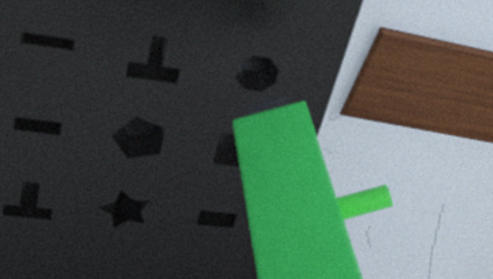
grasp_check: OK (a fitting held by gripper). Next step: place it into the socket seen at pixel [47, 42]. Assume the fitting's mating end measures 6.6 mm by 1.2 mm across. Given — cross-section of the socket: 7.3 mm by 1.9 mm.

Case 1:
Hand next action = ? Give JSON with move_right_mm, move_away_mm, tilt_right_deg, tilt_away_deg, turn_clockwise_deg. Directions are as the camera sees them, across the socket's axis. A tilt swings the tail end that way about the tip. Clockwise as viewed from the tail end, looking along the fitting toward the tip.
{"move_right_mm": -33.2, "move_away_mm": -1.0, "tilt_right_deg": -2, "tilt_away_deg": 1, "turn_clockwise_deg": 26}
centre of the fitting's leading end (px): (267, 103)

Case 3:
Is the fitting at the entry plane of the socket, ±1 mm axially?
no
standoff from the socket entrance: 12.2 mm
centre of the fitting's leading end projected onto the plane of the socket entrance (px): (260, 60)
